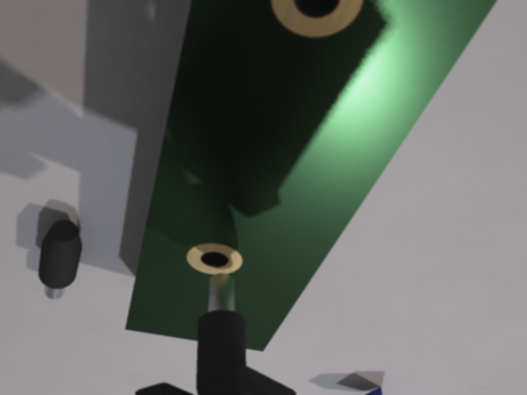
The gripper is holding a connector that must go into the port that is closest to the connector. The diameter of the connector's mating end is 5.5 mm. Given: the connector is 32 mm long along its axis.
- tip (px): (221, 277)
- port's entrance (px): (214, 259)
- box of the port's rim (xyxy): [200, 251, 228, 267]
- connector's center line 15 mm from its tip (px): (221, 339)
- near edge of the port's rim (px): (215, 251)
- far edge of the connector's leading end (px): (221, 282)
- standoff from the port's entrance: 0.2 cm
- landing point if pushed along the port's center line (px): (222, 268)
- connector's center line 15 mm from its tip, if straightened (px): (214, 341)
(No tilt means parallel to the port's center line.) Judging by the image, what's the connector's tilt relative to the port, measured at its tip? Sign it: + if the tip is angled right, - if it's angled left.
-5°
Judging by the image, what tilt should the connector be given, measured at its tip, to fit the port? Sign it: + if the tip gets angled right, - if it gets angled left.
5°
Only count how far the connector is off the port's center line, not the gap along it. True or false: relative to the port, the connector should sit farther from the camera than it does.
False
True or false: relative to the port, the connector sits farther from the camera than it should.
True
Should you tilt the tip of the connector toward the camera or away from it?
toward
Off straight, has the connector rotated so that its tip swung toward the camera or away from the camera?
Away from the camera
